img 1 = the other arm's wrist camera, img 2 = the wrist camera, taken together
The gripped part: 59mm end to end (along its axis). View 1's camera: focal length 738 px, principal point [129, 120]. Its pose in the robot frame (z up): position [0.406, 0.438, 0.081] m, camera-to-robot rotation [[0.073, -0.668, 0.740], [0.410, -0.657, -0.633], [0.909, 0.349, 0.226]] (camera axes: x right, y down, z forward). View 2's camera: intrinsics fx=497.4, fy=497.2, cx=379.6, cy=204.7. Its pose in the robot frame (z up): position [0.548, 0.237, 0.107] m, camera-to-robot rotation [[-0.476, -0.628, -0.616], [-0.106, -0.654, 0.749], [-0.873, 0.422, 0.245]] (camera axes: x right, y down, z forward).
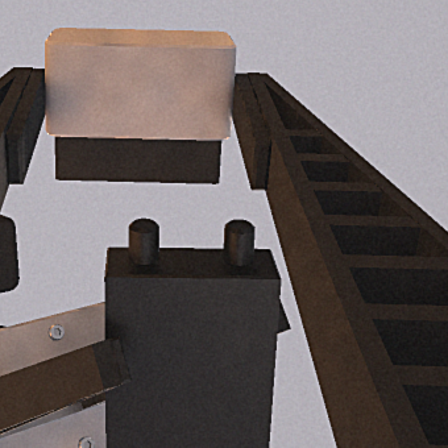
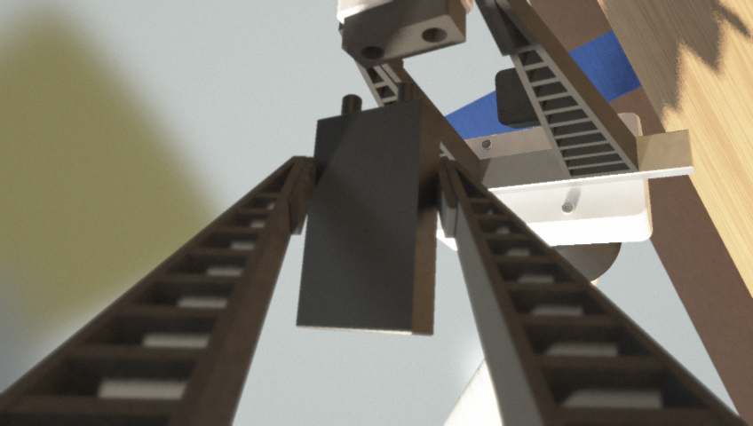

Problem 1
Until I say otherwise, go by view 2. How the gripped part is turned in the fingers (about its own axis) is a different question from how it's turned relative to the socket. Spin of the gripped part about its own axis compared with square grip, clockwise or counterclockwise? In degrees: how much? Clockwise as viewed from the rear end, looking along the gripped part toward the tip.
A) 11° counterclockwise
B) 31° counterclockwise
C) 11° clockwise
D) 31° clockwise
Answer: B
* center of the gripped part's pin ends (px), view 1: [192, 223]
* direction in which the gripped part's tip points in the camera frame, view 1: [0.00, -0.95, -0.30]
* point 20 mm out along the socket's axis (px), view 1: [135, 271]
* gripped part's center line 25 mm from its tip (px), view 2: [372, 185]
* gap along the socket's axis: 7 mm
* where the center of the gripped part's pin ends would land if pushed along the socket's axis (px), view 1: [193, 184]
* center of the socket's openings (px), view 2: [402, 44]
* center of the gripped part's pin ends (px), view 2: [379, 91]
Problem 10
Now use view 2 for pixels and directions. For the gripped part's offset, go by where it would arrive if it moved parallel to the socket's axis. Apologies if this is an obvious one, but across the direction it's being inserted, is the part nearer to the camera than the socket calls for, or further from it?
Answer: further
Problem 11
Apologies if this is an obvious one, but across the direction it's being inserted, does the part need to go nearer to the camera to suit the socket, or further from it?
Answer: nearer
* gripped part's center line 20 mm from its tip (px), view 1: [188, 325]
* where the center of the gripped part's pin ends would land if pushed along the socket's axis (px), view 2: [380, 66]
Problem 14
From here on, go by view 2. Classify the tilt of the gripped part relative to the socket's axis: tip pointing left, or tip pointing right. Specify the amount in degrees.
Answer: right, 1°
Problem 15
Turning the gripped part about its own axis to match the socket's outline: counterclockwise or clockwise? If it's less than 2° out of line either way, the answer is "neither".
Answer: neither
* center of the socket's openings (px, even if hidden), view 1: [137, 170]
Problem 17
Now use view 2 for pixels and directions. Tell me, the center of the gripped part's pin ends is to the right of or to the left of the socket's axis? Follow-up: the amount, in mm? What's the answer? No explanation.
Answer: left, 5 mm
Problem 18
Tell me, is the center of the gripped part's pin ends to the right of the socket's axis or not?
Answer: no
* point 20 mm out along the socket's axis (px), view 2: [399, 122]
